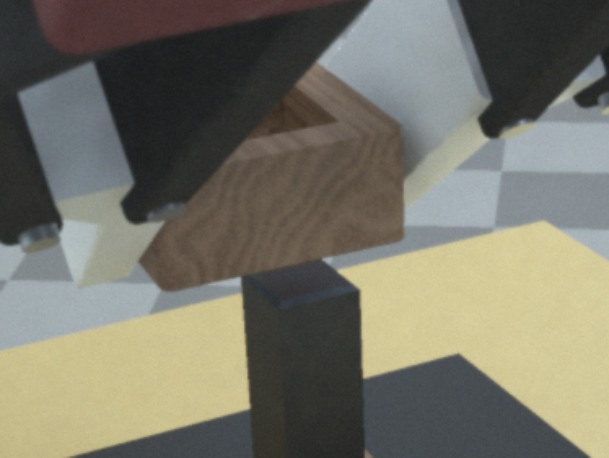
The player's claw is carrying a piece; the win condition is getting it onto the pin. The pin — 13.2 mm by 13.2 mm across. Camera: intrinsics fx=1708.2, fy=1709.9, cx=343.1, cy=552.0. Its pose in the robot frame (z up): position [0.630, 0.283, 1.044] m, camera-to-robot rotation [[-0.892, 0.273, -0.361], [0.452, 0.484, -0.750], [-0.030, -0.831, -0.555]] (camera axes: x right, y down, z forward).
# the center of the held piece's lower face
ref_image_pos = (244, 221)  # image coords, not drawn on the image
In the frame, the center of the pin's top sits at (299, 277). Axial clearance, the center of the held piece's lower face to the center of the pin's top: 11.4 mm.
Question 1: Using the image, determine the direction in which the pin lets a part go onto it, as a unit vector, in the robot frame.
[0.00, 0.00, -1.00]
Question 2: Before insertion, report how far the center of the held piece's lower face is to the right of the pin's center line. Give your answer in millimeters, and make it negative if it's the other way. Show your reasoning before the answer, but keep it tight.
Bottom at (244, 221), pin at (299, 277)
Gap along the axis ≈ 11.4 mm
Pushed straight on, it lands at (249, 295)
Its miss has a component of 51.2 px to the left
Scale that way ≈ 6.91 px/mm
Offset = 51.2 / 6.91 = 7.4 mm
So: -7.4
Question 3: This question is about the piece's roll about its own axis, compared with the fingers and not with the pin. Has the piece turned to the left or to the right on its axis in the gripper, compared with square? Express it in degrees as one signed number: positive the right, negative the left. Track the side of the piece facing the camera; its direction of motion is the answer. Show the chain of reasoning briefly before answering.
Across its bottom, its midline runs from (124, 246) to (359, 197)
Square in the fingers, that would run from (127, 250) to (355, 194)
So it's rolled about 4° to the left
So: -4
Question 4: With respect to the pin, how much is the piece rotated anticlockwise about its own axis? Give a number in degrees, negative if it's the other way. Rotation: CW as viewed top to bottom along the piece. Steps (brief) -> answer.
Across its bottom, its midline runs from (124, 246) to (359, 197)
Matched to the pin, that would run from (127, 250) to (355, 194)
So it's rolled about 4° clockwise
So: -4
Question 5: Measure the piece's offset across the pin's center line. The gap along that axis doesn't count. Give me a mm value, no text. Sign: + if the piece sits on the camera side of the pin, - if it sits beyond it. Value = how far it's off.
5.3
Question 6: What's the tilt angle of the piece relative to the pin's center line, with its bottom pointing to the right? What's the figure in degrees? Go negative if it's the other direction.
1
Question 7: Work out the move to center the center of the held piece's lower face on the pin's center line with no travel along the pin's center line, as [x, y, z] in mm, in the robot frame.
[-8.9, -1.9, 0.0]
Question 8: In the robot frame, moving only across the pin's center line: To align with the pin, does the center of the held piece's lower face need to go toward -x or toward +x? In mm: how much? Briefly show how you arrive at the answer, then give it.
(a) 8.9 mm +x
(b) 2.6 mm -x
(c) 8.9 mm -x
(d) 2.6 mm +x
Move to the right ≈ 7.4 mm, along [-0.92, 0.40, 0.00]
Move away from the viewer ≈ 5.3 mm, along [-0.40, -0.92, 0.00]
x: 7.4 × -0.92 + 5.3 × -0.4 = -8.9 mm
So: c
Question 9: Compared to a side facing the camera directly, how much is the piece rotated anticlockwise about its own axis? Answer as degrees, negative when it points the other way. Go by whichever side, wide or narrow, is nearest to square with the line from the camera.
18
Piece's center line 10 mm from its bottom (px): (238, 152)
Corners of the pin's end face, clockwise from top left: (248, 272), (317, 255), (352, 283), (280, 301)
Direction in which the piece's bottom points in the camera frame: [0.05, 0.83, 0.56]
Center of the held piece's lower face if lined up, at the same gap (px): (296, 204)
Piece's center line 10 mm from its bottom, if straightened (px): (239, 152)
